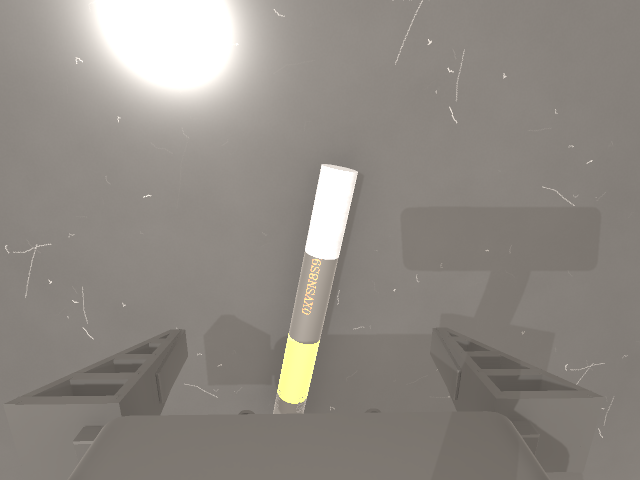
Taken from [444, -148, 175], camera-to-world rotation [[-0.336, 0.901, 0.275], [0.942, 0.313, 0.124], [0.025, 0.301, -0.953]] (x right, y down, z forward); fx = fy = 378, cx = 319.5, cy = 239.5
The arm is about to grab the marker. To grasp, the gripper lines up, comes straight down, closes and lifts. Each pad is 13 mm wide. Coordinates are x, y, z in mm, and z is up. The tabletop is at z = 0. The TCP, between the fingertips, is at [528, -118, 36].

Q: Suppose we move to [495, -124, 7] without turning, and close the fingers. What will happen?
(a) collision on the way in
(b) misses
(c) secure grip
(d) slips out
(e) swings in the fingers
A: c

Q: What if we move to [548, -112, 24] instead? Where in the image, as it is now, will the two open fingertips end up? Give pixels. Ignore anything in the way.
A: [198, 368] and [419, 366]

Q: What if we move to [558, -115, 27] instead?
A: [183, 388] and [404, 386]

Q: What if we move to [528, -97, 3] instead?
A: [247, 318] and [448, 317]

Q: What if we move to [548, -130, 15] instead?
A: [166, 346] and [379, 344]

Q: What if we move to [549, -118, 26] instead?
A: [182, 368] and [405, 366]
